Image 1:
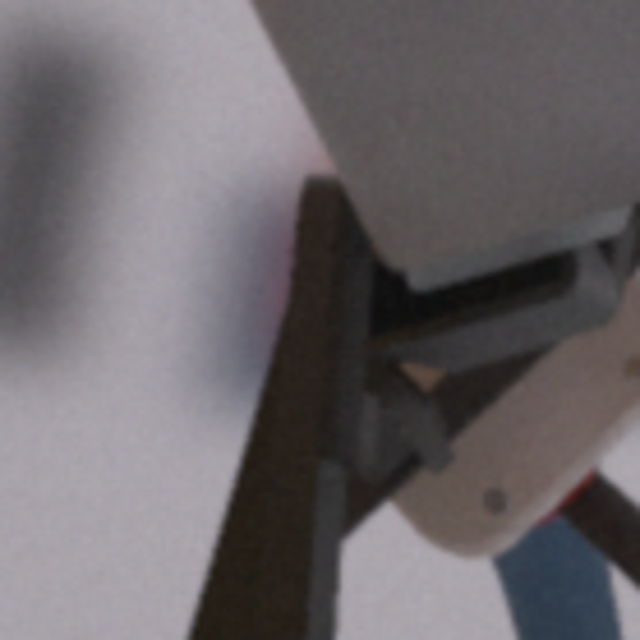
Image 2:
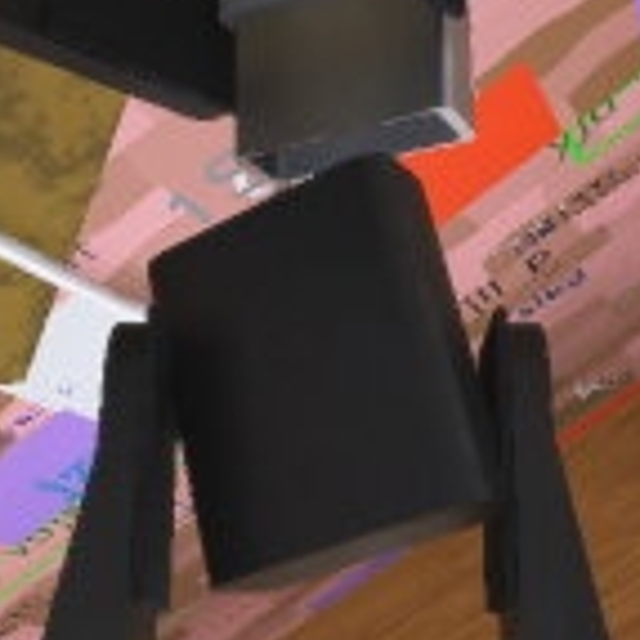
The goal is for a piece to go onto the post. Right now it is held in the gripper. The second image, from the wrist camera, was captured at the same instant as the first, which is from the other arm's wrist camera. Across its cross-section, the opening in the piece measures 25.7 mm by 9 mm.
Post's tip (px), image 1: (510, 228)
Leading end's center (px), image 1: (452, 274)
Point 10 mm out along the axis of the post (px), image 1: (510, 249)
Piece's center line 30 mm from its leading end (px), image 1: (510, 304)
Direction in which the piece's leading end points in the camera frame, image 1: [-0.22, -0.15, -0.96]
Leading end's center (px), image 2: (282, 226)
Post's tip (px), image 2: (352, 149)
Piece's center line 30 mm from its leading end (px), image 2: (349, 502)
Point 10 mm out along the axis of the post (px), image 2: (354, 240)
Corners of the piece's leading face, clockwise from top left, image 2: (131, 265), (377, 141), (433, 187), (204, 295)
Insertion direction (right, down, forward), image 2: [-0.02, -0.98, 0.21]
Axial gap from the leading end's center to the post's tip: 7.5 mm
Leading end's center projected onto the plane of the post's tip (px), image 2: (281, 158)
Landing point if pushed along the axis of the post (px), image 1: (448, 259)
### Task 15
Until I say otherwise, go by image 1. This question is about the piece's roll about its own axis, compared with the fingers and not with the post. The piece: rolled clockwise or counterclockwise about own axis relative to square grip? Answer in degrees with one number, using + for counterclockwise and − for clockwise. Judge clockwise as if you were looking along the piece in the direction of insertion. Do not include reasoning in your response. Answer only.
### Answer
28
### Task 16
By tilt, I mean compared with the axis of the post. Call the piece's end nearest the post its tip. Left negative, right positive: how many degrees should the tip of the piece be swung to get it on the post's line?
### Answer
13°
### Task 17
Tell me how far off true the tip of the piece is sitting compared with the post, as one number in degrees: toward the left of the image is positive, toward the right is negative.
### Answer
13°
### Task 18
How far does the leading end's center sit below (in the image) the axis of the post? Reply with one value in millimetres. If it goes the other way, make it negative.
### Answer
3.6
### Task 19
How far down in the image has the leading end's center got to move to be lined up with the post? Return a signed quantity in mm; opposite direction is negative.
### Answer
-3.6
